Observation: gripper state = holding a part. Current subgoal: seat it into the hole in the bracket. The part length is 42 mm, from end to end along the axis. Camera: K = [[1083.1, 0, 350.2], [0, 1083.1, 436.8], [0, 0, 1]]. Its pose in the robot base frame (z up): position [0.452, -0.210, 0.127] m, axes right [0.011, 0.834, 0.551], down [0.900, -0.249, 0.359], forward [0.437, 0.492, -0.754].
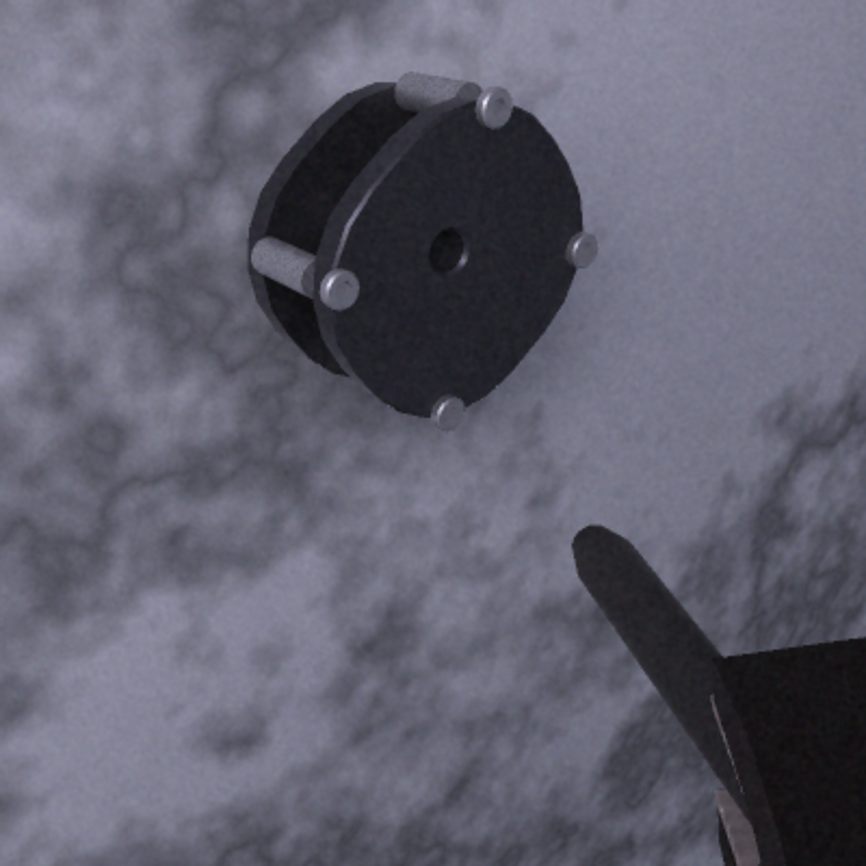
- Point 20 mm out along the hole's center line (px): (558, 292)
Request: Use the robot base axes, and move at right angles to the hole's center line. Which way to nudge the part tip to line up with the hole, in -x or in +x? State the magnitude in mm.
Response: 7 mm -x
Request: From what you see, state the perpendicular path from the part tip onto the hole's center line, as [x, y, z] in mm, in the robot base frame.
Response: [-7.1, 26.8, 0.0]
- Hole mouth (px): (449, 252)
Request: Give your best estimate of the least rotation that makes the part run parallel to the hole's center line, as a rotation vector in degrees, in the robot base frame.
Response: [-21, -2, 0]
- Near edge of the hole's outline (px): (435, 244)
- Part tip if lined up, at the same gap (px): (812, 387)
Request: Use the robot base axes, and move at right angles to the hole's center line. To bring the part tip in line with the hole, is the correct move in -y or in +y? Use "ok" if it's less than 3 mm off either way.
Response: +y
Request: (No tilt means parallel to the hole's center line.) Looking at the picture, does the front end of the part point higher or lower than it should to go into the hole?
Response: higher
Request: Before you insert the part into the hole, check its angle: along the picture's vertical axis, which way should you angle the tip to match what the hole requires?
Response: Down
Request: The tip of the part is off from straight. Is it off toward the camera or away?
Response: away
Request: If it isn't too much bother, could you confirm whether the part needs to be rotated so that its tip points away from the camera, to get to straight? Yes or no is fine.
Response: No
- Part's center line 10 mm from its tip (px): (646, 615)
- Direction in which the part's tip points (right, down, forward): [-0.21, -0.46, 0.86]
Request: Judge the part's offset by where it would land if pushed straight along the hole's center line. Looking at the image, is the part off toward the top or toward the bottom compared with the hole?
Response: It's off toward the bottom of the image.
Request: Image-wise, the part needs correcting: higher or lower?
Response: Higher
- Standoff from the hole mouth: 53 mm
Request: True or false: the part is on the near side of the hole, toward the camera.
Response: True
